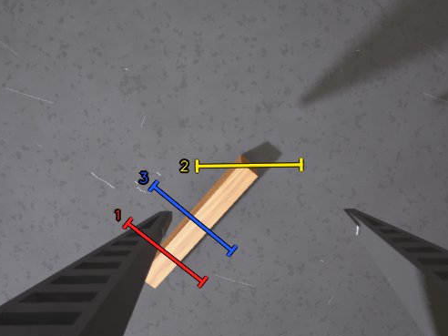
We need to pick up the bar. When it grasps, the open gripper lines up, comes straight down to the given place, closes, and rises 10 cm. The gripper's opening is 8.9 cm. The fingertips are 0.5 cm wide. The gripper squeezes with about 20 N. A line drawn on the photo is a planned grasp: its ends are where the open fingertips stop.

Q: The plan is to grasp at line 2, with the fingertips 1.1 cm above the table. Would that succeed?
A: No.
